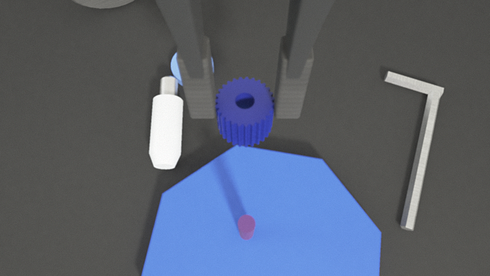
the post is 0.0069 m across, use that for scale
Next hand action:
Swing the held gear's top 9° down in the image, pivoting on its leading end. Move the held gear 0.7 mm right and 40.7 mm down in the image. Then guide it straight on.
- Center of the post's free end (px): (246, 223)
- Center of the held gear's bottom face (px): (244, 123)
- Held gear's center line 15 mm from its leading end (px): (244, 102)
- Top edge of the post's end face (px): (246, 214)
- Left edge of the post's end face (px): (237, 223)
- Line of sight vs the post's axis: 6°
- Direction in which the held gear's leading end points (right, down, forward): [0.00, 0.48, 0.88]

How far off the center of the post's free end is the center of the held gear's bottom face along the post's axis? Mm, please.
Can't tell exactly from nearly end-on: roughly 0 to 8 mm. A look from the side would settle it.
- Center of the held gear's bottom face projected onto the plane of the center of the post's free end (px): (244, 125)
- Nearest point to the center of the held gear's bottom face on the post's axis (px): (246, 222)
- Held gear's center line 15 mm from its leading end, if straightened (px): (244, 108)
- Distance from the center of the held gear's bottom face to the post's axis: 40.7 mm
